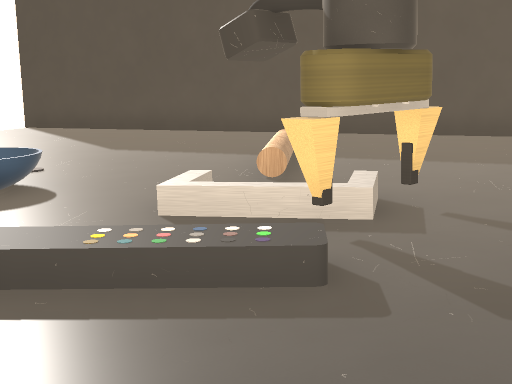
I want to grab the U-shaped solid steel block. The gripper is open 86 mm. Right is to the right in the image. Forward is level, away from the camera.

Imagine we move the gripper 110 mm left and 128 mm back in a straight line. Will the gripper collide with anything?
Yes
